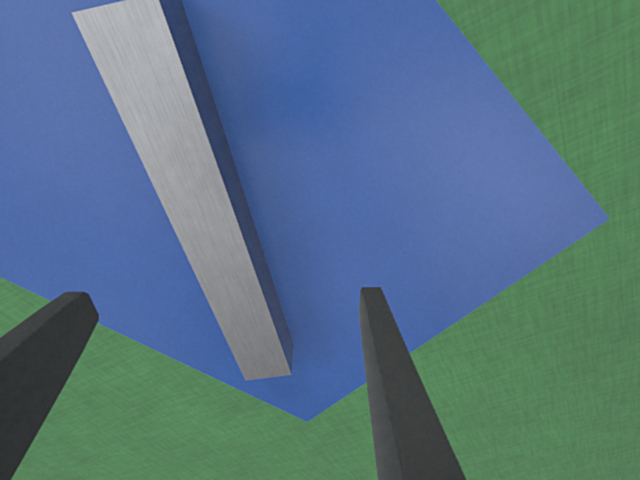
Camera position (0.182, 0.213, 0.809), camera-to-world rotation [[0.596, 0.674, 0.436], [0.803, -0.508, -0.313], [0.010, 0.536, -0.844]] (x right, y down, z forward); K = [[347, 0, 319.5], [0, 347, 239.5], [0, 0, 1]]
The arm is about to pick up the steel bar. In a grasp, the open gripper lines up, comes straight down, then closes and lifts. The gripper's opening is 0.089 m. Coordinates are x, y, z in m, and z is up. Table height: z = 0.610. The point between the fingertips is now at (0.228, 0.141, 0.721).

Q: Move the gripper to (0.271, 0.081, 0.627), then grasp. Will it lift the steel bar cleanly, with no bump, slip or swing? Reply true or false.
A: false
